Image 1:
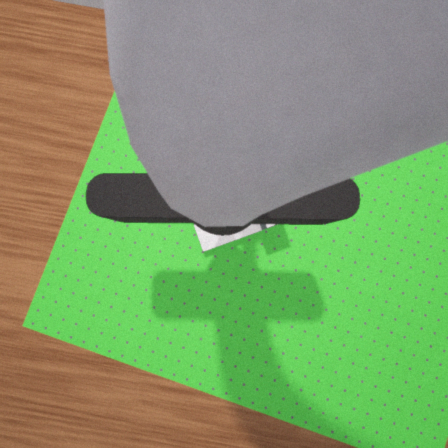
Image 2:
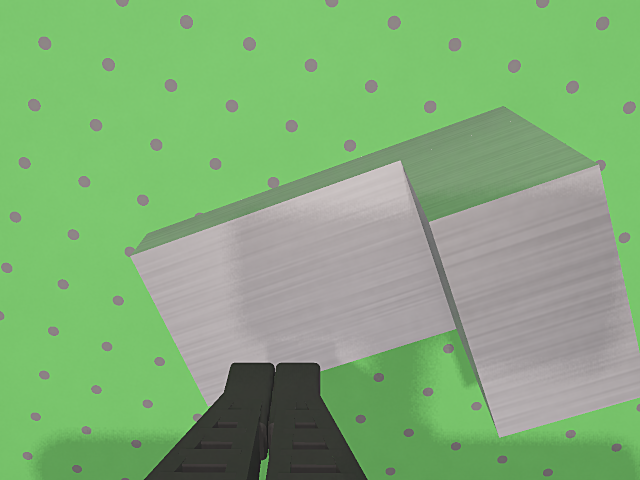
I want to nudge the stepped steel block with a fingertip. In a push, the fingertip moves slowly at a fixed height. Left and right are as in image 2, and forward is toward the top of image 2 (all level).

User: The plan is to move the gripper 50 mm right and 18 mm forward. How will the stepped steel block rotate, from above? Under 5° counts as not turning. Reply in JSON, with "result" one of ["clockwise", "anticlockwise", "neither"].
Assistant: {"result": "neither"}
